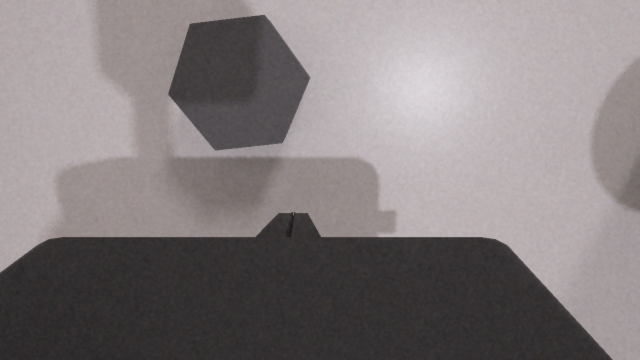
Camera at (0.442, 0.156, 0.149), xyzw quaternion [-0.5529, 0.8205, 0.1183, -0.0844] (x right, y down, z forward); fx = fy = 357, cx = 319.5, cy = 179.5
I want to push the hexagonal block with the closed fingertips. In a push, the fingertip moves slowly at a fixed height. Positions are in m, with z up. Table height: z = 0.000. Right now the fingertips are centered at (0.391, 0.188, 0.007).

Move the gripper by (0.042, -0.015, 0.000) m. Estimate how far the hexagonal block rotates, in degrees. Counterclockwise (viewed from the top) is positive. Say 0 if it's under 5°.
12

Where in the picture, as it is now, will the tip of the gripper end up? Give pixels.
(286, 113)

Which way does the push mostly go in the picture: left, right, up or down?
up

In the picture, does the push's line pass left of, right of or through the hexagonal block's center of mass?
Right of it

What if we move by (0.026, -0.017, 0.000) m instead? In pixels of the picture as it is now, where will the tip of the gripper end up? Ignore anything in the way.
(308, 148)
